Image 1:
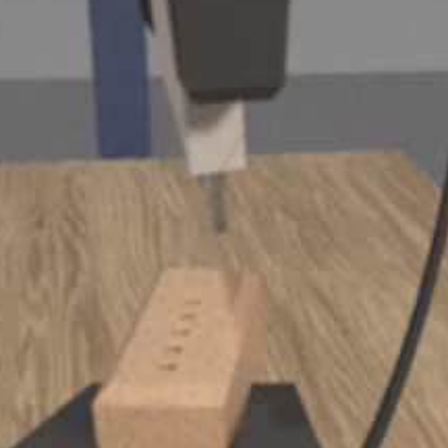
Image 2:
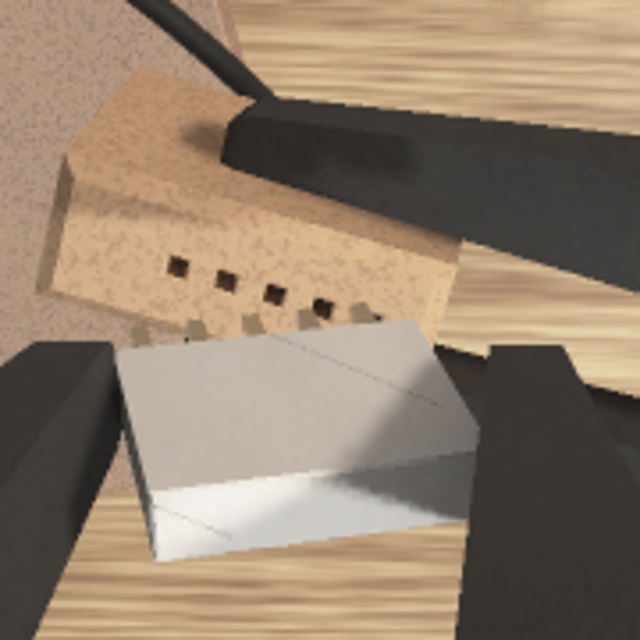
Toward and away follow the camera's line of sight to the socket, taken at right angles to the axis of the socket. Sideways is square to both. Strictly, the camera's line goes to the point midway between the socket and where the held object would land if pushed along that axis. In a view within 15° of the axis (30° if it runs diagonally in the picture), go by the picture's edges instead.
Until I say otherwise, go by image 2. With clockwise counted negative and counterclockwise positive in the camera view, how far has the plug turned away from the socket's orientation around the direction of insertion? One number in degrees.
+17°
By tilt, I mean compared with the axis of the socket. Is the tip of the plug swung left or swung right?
It's swung left.
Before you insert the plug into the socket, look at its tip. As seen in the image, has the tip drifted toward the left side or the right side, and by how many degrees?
The left side, 17 degrees
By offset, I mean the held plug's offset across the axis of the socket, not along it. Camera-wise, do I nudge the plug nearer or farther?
farther
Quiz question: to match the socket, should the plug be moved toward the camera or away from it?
Away from it
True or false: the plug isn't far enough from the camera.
True
